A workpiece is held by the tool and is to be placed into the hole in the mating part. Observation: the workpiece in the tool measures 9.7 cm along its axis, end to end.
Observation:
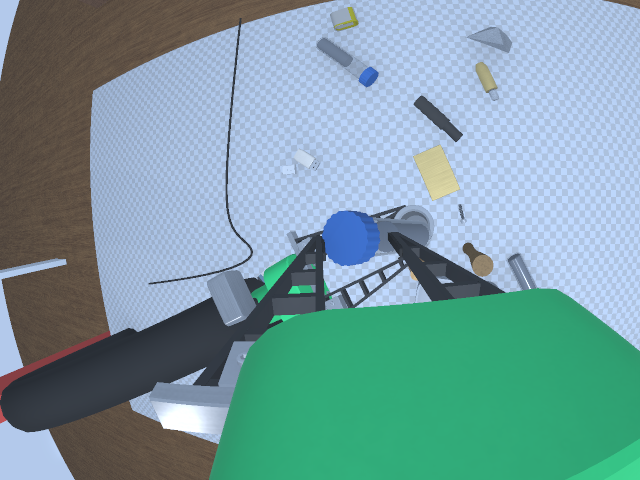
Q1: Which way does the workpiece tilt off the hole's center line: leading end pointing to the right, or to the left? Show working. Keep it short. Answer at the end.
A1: Leading end at x=418, y=235
50 mm back along its center line: x=387, y=236
If it were straight, that would be at x=415, y=233
The difference has a component of 27.7 px to the left
At about 1.67 px/mm, that's 27.7 / 1.67 = 16.6 mm
Its rear end leans asin(16.6 / 50) = 19° that way, so its leading end points to the right
=> right

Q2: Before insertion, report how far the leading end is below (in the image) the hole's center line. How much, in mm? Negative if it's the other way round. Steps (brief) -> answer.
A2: Leading end at x=418, y=235, hole at x=413, y=225
Gap along the axis ≈ 9.1 mm
Pushed straight in, it lands at x=418, y=235
Its miss has a component of 9.8 px toward the bottom of the picture
Scale that way ≈ 1.32 px/mm
Offset = 9.8 / 1.32 = 7.4 mm
=> 7.4

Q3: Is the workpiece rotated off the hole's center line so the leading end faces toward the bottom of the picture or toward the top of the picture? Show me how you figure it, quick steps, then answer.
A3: Leading end at x=418, y=235
50 mm back along its center line: x=387, y=236
If it were straight, that would be at x=415, y=233
The difference has a component of 2.6 px toward the bottom of the picture
At about 1.7 px/mm, that's 2.6 / 1.7 = 1.5 mm
Its rear end leans asin(1.5 / 50) = 2° that way, so its leading end points toward the top of the picture
=> up
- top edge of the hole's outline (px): x=413, y=210
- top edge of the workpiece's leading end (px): x=418, y=222
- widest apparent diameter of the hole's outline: 30 px
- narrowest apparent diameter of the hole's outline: 29 px
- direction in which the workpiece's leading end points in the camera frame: [0.63, -0.03, 0.78]
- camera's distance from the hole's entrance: 25.2 cm
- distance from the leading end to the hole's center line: 8.5 mm
